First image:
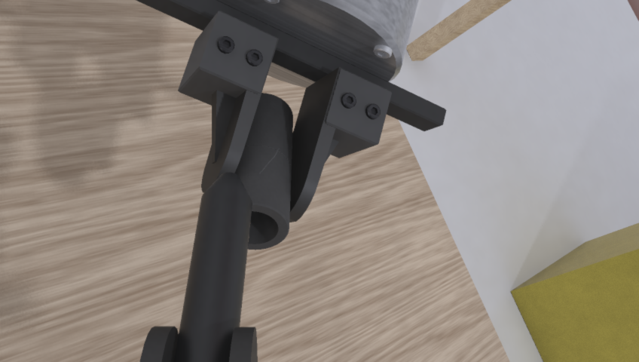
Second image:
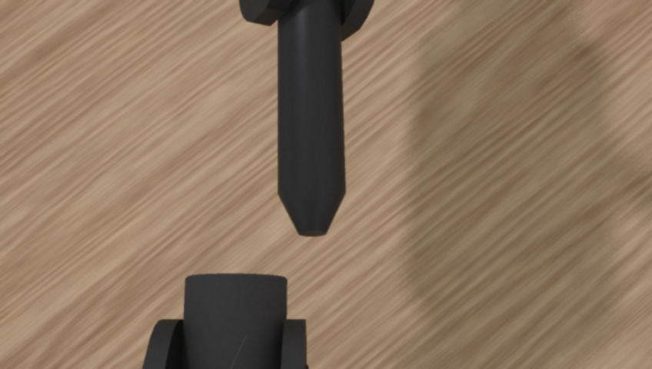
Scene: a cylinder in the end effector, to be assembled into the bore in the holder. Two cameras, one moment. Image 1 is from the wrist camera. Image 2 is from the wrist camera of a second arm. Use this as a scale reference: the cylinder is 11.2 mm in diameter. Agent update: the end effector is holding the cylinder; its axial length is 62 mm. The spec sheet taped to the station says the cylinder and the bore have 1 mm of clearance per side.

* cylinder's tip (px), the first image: (230, 178)
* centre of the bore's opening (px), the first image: (252, 228)
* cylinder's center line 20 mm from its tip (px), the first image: (219, 253)
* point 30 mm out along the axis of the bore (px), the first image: (243, 330)
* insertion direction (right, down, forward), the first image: [0.00, -0.72, 0.69]
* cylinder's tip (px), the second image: (312, 233)
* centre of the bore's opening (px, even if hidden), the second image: (236, 277)
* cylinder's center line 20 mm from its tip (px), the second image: (310, 117)
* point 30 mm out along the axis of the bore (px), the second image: (241, 122)
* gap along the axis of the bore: 5.4 mm
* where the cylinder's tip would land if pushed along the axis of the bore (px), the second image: (312, 268)
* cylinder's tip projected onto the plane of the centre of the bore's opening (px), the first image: (232, 161)
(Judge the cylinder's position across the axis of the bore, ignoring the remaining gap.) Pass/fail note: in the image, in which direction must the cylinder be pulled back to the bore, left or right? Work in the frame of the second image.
Left
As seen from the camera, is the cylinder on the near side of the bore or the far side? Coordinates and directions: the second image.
near
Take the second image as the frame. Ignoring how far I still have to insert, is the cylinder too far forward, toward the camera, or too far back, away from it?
It's too far forward.
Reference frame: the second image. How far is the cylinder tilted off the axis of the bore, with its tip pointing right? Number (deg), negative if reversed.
+1
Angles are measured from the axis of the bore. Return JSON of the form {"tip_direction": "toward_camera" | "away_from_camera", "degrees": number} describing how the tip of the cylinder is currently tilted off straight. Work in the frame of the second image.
{"tip_direction": "toward_camera", "degrees": 5}
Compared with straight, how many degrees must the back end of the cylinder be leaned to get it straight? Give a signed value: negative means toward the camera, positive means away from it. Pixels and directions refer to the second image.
-5°
